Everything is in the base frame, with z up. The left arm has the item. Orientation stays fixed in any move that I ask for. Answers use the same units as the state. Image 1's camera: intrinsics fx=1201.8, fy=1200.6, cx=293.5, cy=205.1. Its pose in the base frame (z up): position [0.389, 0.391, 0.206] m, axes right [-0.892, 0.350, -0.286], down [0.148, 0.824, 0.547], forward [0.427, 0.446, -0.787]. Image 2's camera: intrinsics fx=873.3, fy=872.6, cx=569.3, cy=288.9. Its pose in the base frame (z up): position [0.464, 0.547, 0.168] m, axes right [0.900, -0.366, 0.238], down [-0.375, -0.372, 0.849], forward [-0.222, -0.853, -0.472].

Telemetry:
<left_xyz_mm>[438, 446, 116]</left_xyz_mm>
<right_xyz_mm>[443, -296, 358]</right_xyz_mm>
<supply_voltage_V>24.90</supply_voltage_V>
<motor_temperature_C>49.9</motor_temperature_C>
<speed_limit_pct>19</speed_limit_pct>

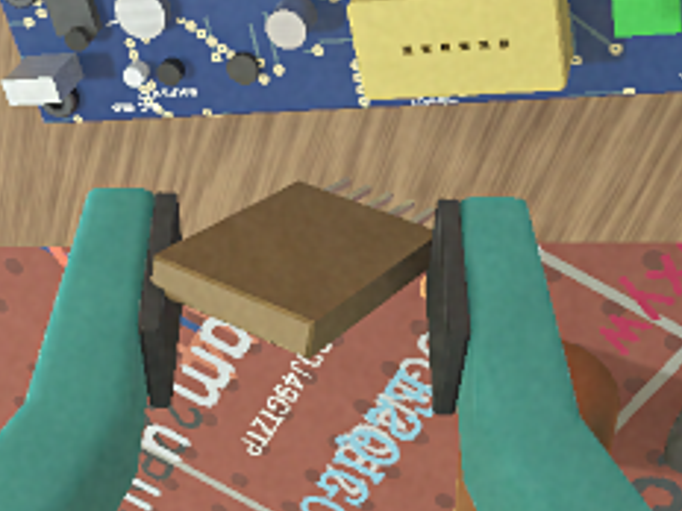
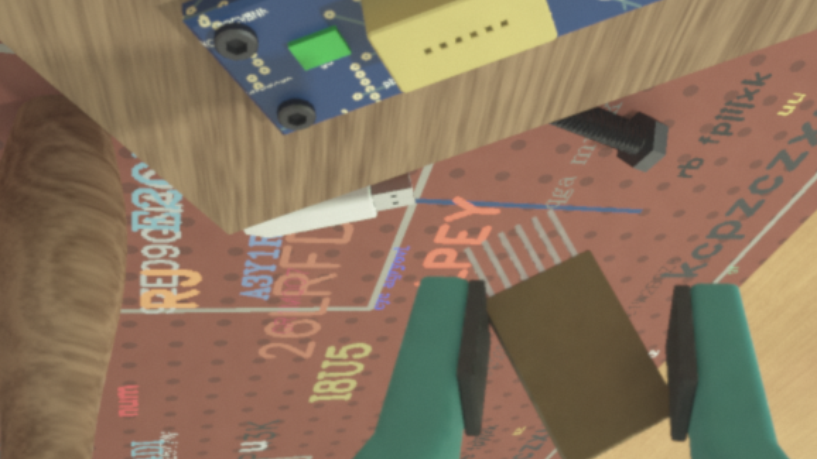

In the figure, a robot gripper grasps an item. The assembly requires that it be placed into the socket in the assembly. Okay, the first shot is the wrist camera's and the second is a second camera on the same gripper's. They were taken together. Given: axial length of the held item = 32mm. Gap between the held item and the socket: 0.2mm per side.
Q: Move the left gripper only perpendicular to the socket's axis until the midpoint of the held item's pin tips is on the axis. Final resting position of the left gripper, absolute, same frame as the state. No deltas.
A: [439, 446, 116]
